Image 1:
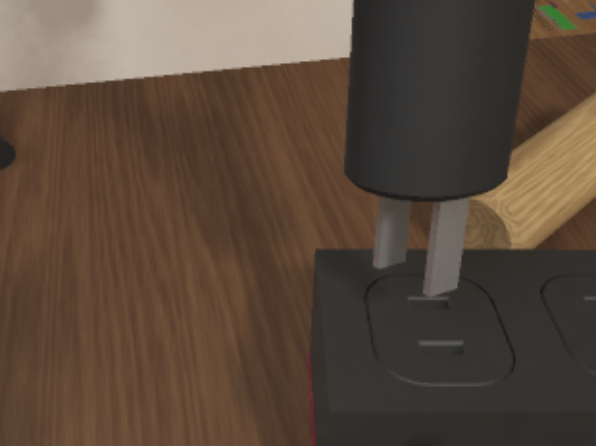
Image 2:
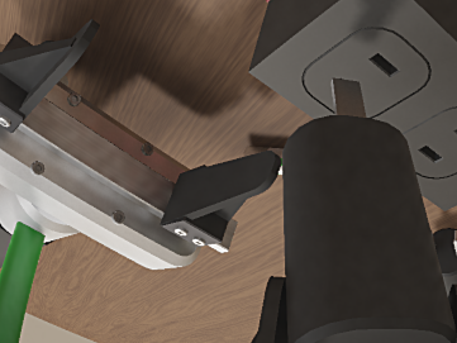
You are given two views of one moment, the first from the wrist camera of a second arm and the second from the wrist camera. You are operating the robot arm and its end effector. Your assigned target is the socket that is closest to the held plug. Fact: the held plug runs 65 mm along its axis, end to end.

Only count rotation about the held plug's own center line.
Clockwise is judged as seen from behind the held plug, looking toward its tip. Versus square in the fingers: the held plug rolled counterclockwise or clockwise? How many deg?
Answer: Clockwise, 14 deg
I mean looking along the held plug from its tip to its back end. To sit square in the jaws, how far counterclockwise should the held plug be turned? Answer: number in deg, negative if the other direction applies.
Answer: -14
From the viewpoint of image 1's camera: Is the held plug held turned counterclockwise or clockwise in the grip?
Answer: Clockwise
